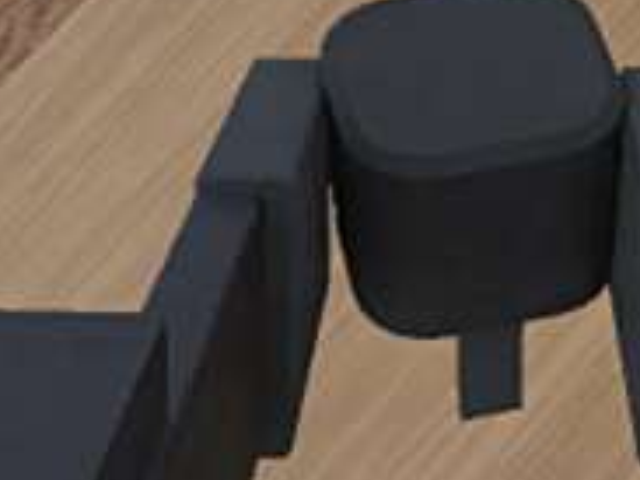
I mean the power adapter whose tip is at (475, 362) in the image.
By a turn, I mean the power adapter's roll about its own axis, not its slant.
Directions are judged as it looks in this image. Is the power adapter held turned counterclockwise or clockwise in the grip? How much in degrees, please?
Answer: counterclockwise, 15°
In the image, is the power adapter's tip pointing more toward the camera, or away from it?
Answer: away
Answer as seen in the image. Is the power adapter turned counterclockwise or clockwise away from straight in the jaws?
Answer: counterclockwise
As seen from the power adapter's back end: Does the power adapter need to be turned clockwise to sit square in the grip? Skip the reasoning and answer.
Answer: yes
